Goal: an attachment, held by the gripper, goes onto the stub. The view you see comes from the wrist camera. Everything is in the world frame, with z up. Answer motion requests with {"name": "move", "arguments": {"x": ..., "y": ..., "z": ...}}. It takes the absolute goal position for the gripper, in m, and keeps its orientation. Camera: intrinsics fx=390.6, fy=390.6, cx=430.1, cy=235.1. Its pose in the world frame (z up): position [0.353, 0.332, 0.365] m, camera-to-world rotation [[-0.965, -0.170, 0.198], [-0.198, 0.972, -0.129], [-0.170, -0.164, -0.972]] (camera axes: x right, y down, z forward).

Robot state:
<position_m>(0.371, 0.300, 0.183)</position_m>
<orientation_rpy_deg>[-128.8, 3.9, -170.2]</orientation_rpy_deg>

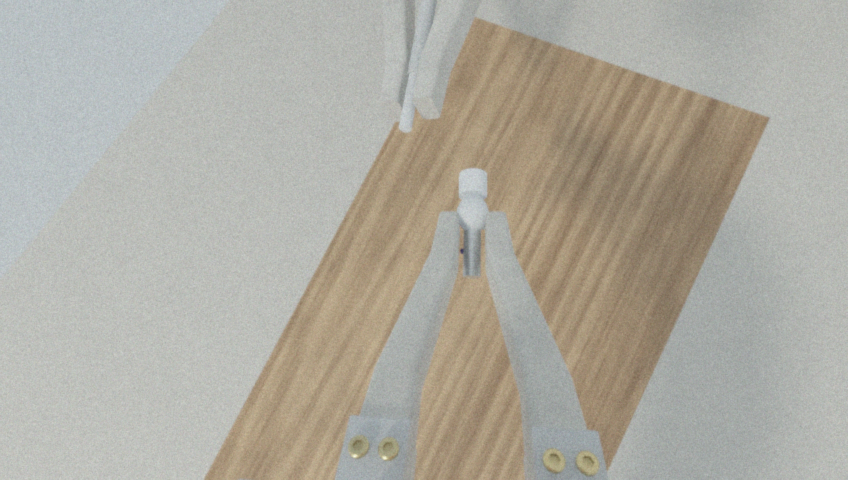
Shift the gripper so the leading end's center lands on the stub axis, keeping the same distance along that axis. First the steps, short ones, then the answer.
Now at (0.371, 0.300, 0.183)
Move by (0.031, -0.001, 0.022)
x: 0.371 + 0.031 = 0.402
y: 0.300 - 0.001 = 0.299
z: 0.183 + 0.022 = 0.205
=> {"name": "move", "arguments": {"x": 0.402, "y": 0.299, "z": 0.205}}

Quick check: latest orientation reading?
[-128.8, 3.9, -170.2]
